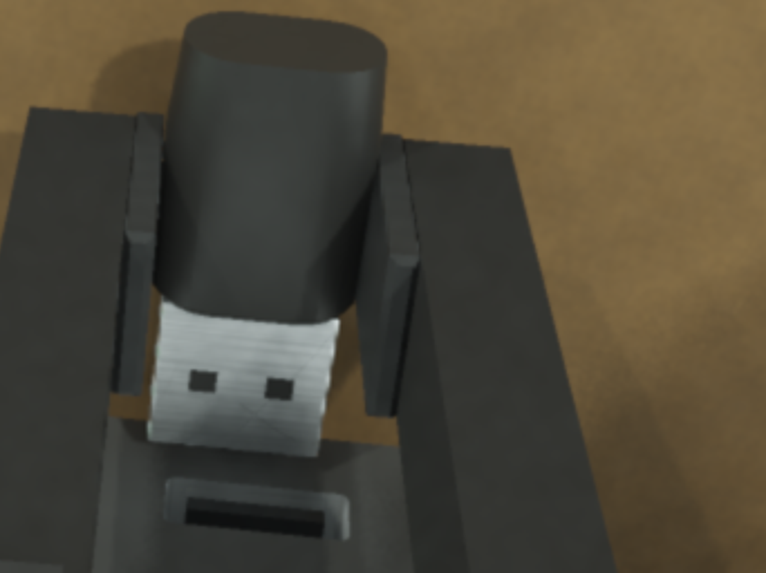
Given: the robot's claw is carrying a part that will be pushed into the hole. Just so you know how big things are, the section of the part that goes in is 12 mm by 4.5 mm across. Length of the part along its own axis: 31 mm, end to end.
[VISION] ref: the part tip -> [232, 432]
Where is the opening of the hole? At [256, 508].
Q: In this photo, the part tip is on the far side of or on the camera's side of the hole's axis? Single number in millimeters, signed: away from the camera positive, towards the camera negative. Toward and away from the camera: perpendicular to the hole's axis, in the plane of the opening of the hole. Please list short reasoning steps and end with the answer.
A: Tip at [232, 432], hole at [256, 508]
Gap along the axis ≈ 1.8 mm
Pushed straight in, it lands at [229, 452]
Its miss has a component of 51.7 px away from the camera
Scale that way ≈ 8.47 px/mm
Offset = 51.7 / 8.47 = 6.1 mm
Final answer: 6.1
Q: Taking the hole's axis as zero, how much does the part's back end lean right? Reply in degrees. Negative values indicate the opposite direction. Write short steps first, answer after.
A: Tip at [232, 432]
30 mm back along its center line: [284, 54]
If it were straight, that would be at [279, 48]
The difference has a component of 5.4 px right
At about 15.67 px/mm, that's 5.4 / 15.67 = 0.3 mm
Its back end leans asin(0.3 / 30) = 1° that way, so its tip points left
Final answer: 1
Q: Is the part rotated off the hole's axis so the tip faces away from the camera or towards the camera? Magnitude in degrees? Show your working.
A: Tip at [232, 432]
30 mm back along its center line: [284, 54]
If it were straight, that would be at [279, 48]
The difference has a component of 5.0 px towards the camera
At about 6.48 px/mm, that's 5.0 / 6.48 = 0.8 mm
Its back end leans asin(0.8 / 30) = 2° that way, so its tip points away from the camera
Final answer: away, 2 degrees
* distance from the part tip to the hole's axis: 6.5 mm
